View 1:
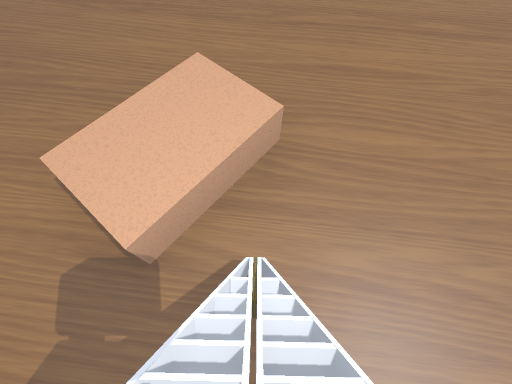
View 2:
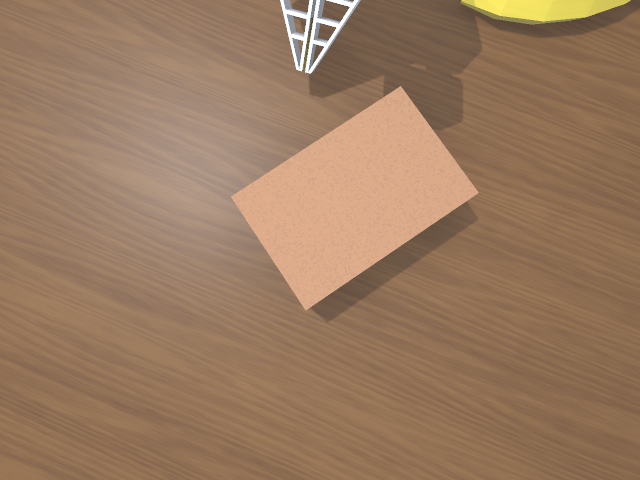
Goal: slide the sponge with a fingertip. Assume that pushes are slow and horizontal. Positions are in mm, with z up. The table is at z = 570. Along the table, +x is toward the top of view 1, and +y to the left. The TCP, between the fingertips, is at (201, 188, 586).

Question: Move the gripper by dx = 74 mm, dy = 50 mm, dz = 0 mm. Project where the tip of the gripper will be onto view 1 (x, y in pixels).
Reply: (170, 136)

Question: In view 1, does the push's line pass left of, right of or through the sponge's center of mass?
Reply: Through it

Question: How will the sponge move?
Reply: It slides along with almost no turn.

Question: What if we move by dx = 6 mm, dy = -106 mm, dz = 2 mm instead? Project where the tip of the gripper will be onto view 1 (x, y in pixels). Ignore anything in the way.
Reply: (482, 250)
